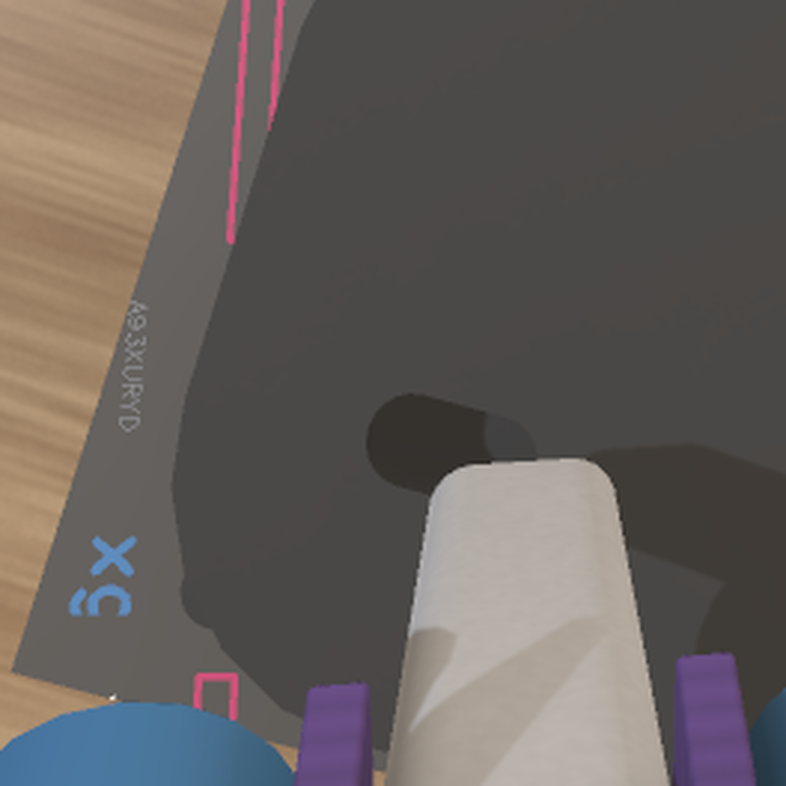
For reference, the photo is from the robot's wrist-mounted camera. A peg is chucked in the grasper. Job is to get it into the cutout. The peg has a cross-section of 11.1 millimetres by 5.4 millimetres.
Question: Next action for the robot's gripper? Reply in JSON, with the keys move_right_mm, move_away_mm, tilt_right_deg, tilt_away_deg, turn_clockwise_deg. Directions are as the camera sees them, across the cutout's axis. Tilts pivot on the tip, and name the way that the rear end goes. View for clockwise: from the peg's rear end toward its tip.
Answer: {"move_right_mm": -5.1, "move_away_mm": 1.5, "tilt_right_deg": -3, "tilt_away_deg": 1, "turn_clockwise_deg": 17}
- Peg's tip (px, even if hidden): (522, 507)
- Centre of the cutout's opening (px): (452, 451)
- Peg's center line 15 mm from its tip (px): (524, 616)
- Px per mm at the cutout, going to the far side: 15.9
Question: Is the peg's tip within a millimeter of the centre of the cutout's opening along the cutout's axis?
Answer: No
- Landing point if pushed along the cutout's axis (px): (530, 441)
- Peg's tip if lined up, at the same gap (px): (433, 519)
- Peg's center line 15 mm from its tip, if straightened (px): (509, 621)
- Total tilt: 3°
